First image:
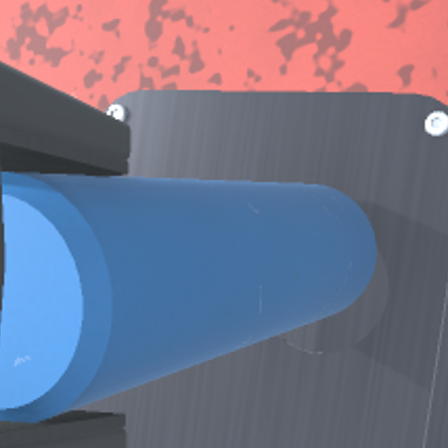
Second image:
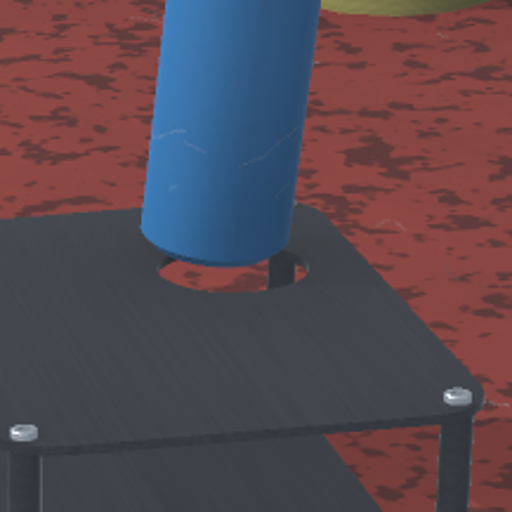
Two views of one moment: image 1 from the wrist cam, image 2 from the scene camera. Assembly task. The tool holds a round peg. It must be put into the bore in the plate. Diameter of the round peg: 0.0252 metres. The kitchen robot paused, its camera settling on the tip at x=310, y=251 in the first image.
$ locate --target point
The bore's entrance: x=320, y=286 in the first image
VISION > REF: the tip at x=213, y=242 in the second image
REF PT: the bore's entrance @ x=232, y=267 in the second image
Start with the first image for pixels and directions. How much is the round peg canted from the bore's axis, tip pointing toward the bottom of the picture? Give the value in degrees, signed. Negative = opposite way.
-5.9

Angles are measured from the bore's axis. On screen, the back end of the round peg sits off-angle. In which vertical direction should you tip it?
Up

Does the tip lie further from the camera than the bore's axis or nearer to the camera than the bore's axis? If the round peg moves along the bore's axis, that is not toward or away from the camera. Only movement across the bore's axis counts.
Further

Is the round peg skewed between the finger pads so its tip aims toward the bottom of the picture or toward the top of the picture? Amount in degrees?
Up, 6.5°

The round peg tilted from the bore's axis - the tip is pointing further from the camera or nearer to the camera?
Further

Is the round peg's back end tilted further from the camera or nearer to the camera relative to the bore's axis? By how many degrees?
Nearer, 4.0°

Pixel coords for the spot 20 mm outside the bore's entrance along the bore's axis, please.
x=280, y=282

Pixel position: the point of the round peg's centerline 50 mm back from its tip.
x=206, y=267

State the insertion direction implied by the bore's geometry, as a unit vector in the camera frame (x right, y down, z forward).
[0.57, 0.02, 0.82]

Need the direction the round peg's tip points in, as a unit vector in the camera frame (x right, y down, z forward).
[0.53, -0.09, 0.85]

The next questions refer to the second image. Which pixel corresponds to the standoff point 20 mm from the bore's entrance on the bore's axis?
x=235, y=154

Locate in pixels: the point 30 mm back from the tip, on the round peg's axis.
x=233, y=77

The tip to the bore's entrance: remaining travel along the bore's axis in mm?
2.7 mm

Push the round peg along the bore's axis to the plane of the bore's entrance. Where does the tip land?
x=212, y=257

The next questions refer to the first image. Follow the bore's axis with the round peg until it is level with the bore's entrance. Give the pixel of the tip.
x=315, y=252

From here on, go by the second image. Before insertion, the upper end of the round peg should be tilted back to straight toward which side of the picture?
Left

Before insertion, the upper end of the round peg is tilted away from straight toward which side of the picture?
Right
